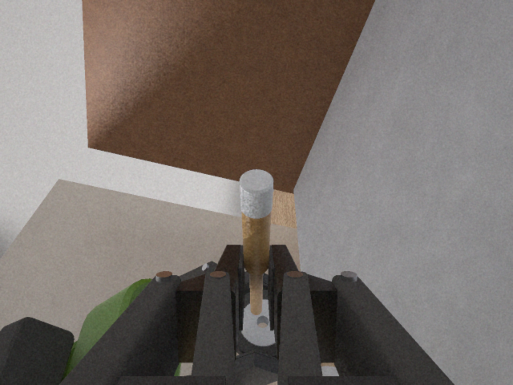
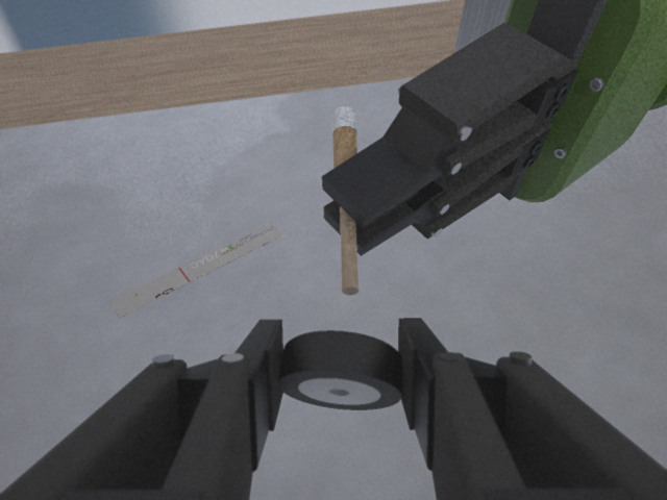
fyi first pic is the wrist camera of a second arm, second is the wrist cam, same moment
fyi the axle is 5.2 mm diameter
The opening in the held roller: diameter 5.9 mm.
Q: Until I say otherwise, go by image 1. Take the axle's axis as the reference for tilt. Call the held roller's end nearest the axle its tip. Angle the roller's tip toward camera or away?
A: away
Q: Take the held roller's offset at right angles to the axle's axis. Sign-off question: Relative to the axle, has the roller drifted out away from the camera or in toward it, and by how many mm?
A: Out away from the camera, 3 mm
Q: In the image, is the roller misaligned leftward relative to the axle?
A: No
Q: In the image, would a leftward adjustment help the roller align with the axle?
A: Yes
